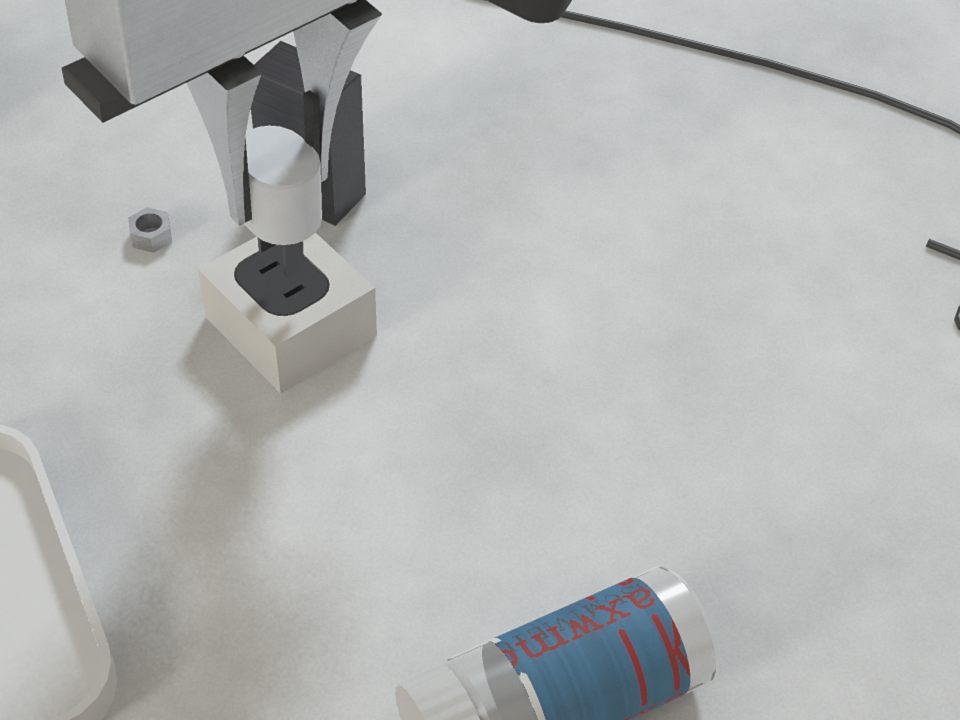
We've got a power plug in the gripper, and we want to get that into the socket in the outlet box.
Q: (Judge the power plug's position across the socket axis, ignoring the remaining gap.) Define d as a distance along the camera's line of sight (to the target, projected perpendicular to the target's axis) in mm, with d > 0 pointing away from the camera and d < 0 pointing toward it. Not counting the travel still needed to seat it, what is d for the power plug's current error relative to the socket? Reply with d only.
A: -3.6

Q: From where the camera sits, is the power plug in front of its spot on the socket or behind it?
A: in front

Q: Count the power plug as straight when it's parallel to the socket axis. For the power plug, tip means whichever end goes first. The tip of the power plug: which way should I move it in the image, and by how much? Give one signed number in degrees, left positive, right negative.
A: -2°
